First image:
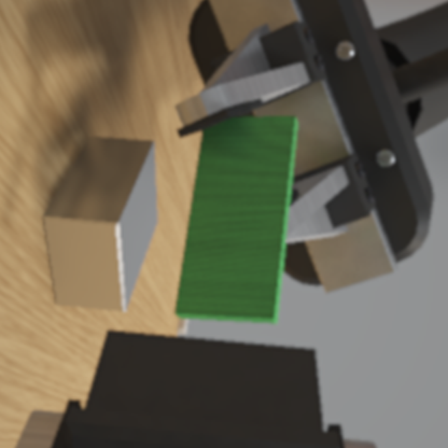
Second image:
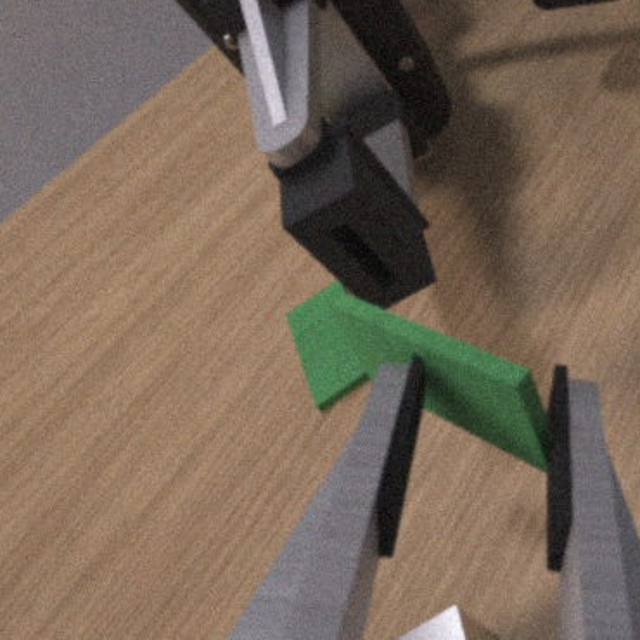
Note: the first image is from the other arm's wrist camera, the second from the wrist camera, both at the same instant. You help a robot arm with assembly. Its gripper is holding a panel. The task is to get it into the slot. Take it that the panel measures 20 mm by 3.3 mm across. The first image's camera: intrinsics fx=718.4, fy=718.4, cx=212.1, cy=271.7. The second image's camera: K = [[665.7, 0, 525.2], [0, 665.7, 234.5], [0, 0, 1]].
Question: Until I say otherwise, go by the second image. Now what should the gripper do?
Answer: Tilt the panel's back end 32° to the left and 22° further from the camera, pivoting on its tip. Roll it 15° anticlockwise, as seen from its back end. Move the panel 4.3 mm to the right. Then guide it straight in.
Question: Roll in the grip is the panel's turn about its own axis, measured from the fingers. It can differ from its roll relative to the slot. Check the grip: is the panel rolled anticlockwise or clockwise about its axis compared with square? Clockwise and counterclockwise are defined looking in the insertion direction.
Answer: anticlockwise
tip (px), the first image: (225, 318)
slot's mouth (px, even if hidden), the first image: (207, 376)
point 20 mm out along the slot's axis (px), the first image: (214, 307)
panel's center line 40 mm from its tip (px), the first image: (248, 138)
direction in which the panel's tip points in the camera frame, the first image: [-0.13, 0.93, -0.33]
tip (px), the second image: (356, 338)
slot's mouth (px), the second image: (366, 257)
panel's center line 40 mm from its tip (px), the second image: (518, 414)
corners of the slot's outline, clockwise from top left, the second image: (327, 232), (345, 222), (400, 280), (384, 289)
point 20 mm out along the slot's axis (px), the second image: (379, 328)
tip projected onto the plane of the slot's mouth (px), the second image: (344, 259)
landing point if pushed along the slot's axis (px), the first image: (219, 394)
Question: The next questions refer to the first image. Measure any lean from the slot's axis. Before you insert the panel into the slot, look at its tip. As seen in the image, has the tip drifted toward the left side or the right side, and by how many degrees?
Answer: The left side, 3 degrees
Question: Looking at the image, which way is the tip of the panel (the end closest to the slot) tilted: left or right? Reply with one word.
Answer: left
